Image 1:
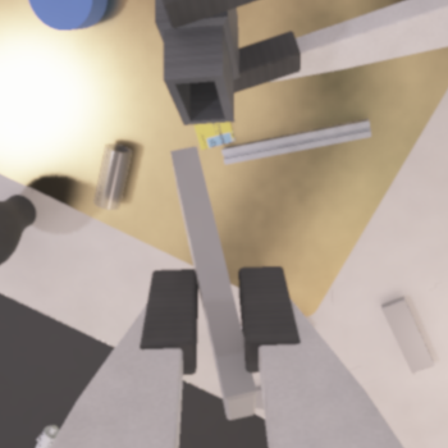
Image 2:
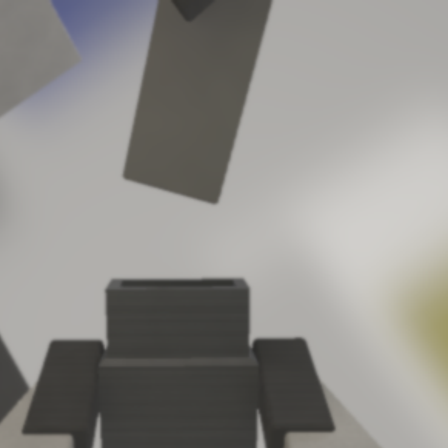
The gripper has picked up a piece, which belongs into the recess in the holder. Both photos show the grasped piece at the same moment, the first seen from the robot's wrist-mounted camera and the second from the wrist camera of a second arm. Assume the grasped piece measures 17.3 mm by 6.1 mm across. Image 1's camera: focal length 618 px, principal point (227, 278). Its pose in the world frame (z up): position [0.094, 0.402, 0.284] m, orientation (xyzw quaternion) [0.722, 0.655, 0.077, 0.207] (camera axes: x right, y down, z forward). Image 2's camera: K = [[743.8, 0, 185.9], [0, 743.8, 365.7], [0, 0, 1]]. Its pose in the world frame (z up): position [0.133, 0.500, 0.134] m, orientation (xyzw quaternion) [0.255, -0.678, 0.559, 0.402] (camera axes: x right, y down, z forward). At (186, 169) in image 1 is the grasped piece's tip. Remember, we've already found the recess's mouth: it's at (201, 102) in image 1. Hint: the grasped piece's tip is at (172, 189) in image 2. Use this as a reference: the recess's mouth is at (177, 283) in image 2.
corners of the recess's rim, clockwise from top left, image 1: (174, 84), (214, 80), (225, 119), (190, 121)
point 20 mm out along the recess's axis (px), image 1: (202, 182)
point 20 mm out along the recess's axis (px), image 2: (176, 166)
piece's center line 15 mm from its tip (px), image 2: (192, 102)
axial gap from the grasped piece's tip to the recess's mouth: 16 mm
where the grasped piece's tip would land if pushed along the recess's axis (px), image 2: (173, 280)
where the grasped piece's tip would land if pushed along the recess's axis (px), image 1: (185, 105)
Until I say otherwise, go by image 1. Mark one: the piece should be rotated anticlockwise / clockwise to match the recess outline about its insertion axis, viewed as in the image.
anticlockwise
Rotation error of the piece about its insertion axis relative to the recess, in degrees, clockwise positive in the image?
+7
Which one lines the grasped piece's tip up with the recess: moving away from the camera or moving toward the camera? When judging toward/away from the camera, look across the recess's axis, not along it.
toward
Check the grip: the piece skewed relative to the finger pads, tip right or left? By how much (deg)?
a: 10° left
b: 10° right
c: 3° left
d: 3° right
a
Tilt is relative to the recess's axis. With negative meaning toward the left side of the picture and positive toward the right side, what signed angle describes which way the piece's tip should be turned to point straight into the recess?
+10°
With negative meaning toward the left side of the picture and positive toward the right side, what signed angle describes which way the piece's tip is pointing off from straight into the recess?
-10°
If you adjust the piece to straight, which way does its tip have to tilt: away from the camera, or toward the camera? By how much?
Toward the camera, 16 degrees
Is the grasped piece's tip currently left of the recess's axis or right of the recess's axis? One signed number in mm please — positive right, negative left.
-4
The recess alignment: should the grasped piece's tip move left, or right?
right
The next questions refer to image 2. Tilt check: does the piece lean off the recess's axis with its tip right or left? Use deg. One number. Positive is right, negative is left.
-14
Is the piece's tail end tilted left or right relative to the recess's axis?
right
